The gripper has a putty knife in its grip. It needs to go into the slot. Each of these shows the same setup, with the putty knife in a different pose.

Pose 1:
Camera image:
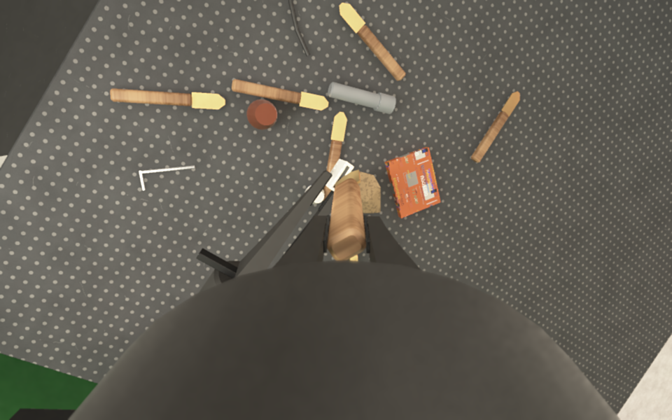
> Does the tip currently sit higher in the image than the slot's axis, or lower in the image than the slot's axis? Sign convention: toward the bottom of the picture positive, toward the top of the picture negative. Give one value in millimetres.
-4.7
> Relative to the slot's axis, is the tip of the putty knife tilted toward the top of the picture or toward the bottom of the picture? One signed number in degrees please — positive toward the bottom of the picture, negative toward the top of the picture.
-7

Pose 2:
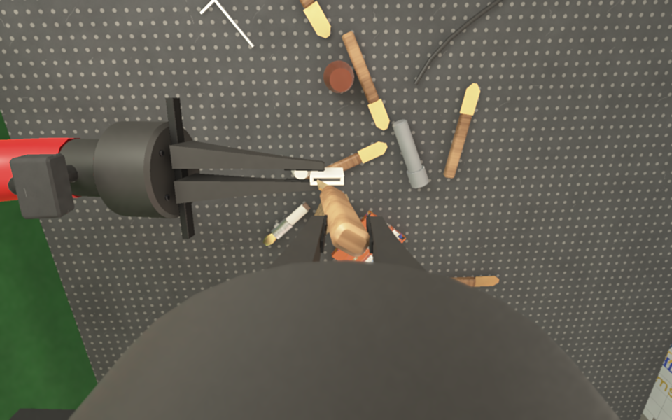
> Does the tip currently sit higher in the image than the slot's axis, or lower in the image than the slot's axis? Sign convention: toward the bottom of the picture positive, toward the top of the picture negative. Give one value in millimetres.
1.7
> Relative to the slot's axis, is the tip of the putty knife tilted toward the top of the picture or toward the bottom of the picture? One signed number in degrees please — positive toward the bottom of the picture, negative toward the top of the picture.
3

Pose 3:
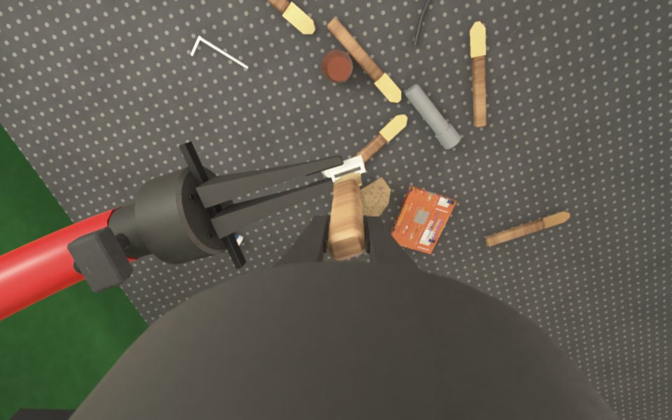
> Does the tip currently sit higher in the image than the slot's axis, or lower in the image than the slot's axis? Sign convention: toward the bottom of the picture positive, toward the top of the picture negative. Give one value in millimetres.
0.2
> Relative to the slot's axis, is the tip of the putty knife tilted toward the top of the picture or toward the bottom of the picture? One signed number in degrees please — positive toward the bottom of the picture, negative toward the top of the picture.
0

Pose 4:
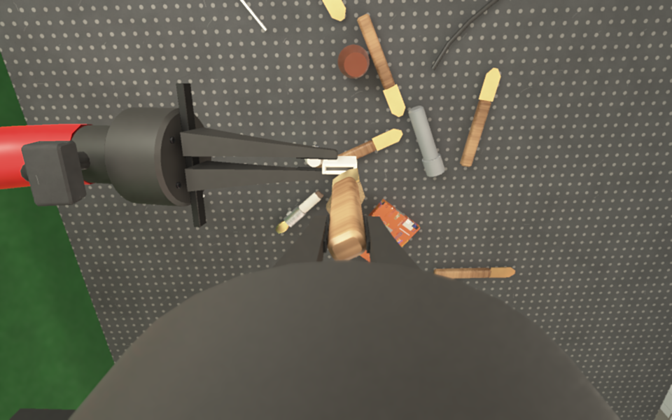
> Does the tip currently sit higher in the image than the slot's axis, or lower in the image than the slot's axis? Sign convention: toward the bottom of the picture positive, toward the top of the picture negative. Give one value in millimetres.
1.5
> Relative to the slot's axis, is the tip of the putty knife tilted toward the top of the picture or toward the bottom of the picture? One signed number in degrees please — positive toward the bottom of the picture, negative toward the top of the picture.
-1

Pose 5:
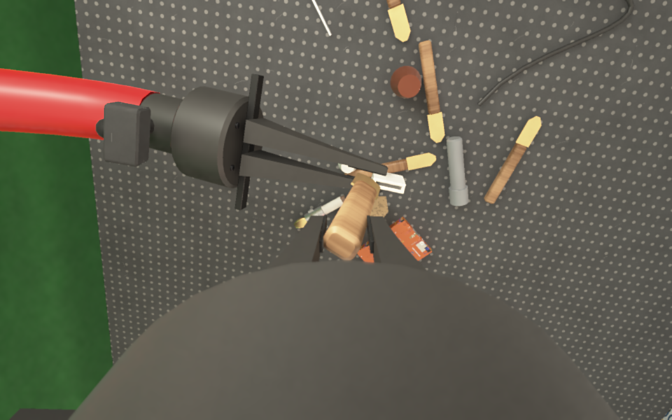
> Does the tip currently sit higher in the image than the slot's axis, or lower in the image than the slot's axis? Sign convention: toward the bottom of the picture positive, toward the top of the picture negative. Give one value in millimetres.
-9.5
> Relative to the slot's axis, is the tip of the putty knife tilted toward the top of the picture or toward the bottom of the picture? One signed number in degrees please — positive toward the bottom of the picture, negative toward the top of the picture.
1

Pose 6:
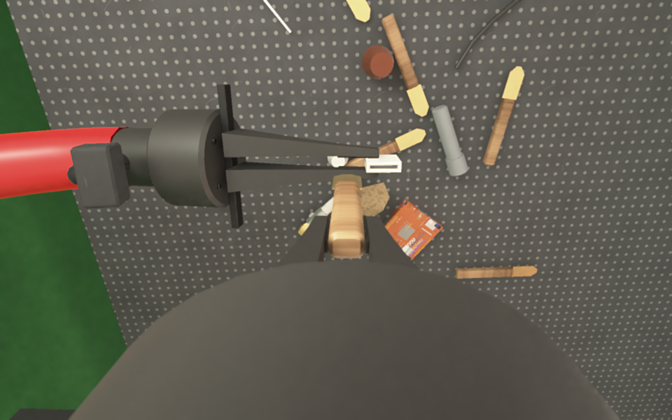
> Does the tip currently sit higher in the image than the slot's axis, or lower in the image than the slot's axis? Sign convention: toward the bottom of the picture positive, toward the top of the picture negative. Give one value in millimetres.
4.6
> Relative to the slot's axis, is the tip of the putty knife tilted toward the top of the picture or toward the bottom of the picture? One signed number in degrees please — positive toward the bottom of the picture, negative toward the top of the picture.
0

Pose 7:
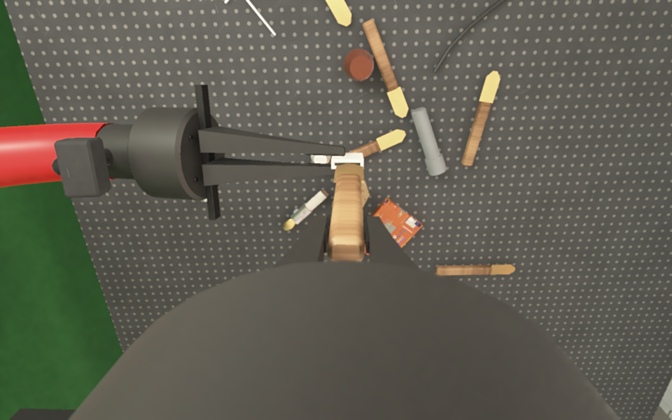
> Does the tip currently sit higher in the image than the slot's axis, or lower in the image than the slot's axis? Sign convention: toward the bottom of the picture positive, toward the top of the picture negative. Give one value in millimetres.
-4.7
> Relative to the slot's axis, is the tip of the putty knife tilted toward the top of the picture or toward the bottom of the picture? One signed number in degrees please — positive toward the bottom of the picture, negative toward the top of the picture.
-4

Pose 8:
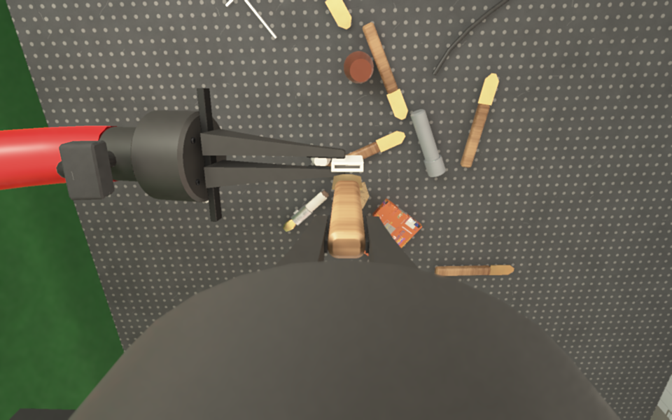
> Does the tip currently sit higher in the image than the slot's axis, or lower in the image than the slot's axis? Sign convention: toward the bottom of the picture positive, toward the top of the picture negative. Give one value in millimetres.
0.0
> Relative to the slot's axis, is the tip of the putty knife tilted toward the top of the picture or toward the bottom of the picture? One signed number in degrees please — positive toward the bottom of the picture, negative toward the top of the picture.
0
